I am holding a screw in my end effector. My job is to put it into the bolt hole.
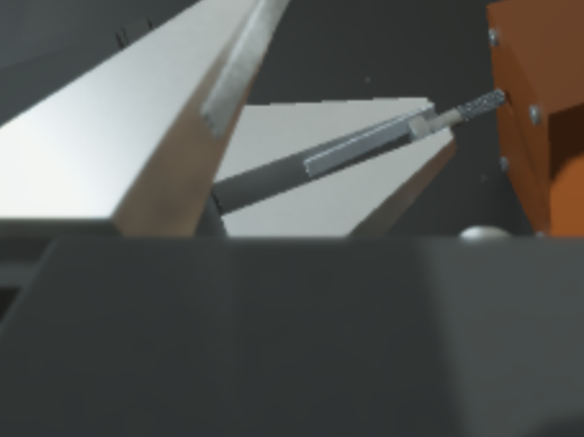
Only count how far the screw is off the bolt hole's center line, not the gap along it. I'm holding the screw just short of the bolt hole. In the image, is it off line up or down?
up
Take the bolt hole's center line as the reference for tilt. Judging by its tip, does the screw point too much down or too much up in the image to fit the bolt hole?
up
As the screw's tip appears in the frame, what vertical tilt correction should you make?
Tip tilted down
